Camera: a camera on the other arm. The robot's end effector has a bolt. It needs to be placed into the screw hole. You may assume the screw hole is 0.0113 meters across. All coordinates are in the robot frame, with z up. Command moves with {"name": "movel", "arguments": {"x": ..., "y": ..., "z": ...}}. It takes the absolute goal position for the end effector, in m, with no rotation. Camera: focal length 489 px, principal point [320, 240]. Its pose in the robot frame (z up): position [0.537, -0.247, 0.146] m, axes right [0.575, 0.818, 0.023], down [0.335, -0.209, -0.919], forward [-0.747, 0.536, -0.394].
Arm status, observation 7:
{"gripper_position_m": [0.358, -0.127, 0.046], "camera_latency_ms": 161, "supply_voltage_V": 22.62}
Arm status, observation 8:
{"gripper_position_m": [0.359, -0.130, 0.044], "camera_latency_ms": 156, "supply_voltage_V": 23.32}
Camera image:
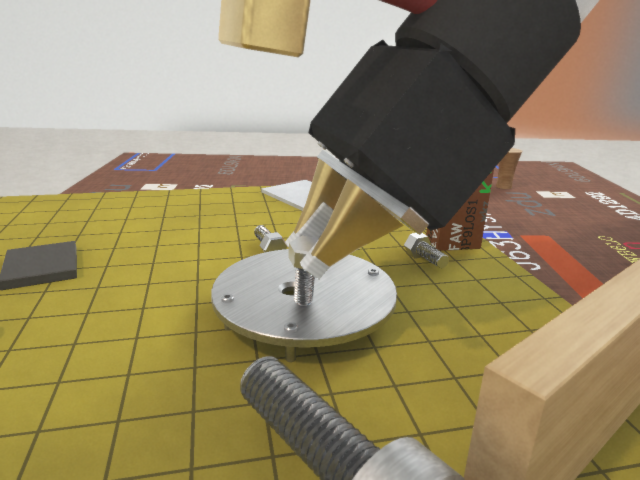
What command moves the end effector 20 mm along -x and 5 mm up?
{"name": "movel", "arguments": {"x": 0.339, "y": -0.130, "z": 0.049}}
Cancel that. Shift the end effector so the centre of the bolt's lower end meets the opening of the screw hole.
{"name": "movel", "arguments": {"x": 0.343, "y": -0.127, "z": 0.042}}
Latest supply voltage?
23.32 V
